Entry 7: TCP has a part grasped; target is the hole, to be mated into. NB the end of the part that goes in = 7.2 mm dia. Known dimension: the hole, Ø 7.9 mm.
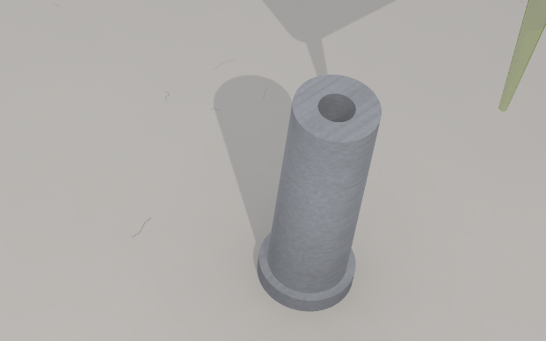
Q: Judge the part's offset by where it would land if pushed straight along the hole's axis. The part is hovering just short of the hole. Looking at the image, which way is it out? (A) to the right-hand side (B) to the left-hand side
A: A
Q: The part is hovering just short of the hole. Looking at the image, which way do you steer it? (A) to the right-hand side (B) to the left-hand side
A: B
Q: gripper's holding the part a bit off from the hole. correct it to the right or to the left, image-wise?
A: to the left
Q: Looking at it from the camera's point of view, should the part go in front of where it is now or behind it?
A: behind
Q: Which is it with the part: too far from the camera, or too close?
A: Too close to the camera, 21.9 mm.
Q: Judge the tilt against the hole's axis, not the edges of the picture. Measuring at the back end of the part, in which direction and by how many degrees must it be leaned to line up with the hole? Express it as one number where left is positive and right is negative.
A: +2°
